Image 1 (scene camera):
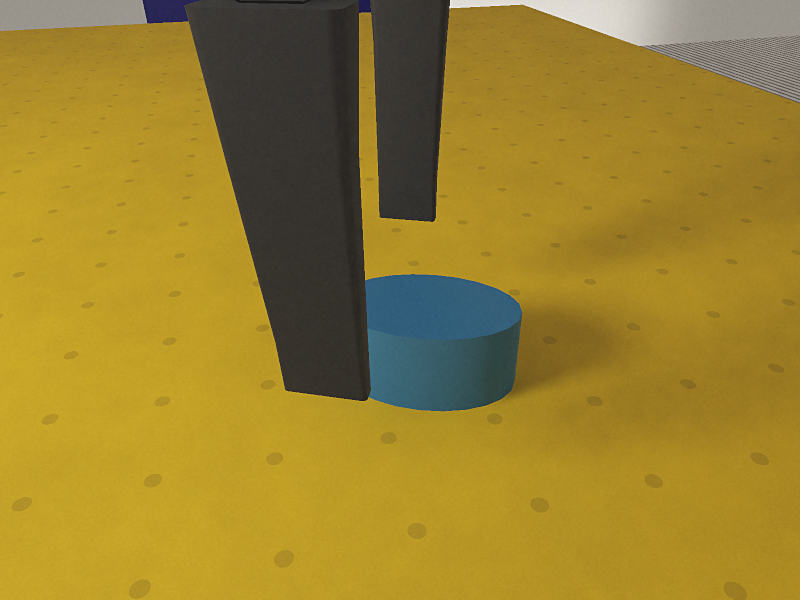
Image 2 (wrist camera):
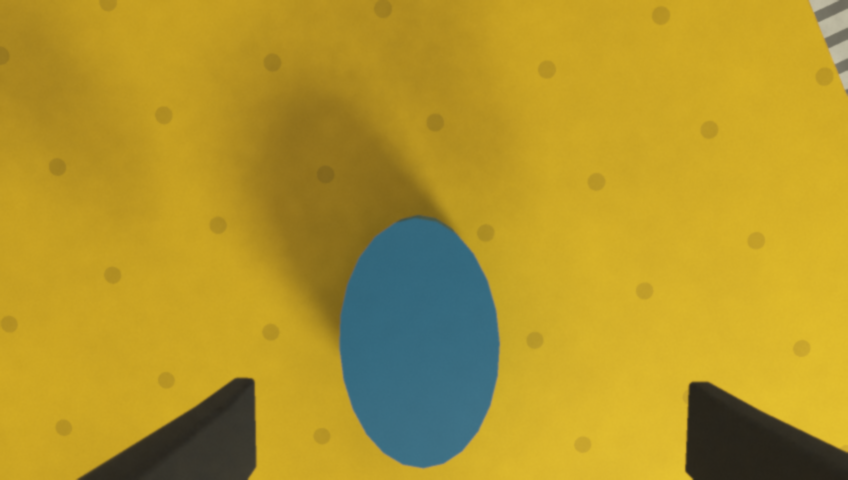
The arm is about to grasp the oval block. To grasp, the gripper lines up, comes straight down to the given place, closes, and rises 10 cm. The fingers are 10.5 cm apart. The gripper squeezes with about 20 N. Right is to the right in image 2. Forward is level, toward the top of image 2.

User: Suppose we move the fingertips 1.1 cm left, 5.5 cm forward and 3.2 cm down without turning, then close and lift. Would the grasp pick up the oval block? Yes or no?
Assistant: No

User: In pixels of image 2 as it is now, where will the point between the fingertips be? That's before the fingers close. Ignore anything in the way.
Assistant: [426, 199]

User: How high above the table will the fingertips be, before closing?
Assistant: 1.4 cm

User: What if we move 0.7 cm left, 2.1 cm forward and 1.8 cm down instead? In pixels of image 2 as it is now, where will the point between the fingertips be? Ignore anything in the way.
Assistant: [440, 323]
